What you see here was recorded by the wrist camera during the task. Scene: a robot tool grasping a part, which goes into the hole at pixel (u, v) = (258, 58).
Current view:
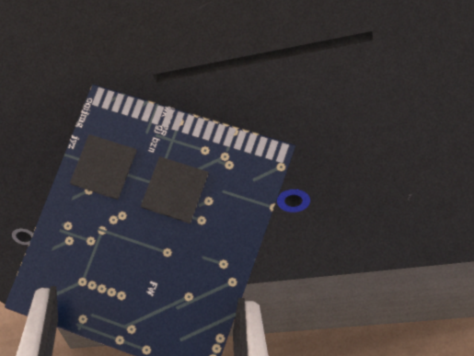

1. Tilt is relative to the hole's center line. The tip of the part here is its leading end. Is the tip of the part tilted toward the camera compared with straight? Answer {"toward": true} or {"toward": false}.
{"toward": true}
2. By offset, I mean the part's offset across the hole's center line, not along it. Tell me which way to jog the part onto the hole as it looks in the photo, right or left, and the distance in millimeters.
Right, 11 millimeters
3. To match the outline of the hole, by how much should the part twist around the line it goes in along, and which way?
Anticlockwise, 19°.
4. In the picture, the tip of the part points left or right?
right
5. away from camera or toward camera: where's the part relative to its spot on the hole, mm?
away from camera, 7 mm
